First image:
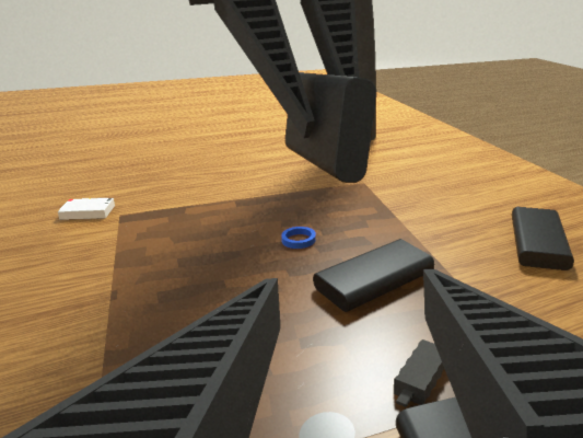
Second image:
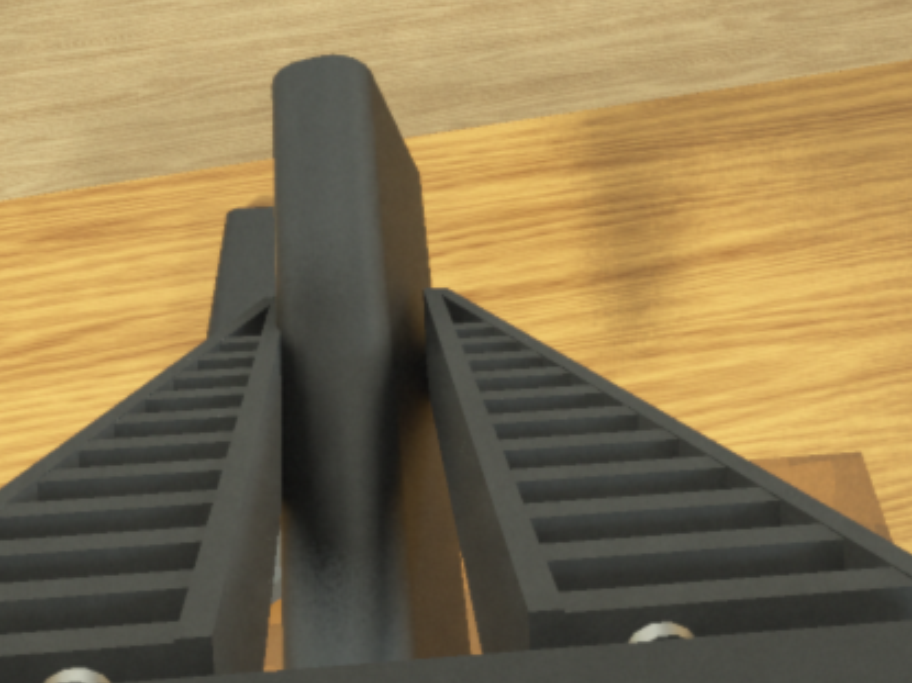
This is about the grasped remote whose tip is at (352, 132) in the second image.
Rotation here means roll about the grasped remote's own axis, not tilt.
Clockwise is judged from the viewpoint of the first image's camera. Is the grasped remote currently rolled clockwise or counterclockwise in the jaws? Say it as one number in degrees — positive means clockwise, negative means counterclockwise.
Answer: +15
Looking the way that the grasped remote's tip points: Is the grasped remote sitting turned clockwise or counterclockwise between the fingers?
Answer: counterclockwise
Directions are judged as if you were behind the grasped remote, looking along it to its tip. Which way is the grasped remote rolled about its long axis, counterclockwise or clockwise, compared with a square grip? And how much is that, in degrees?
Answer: 15° counterclockwise
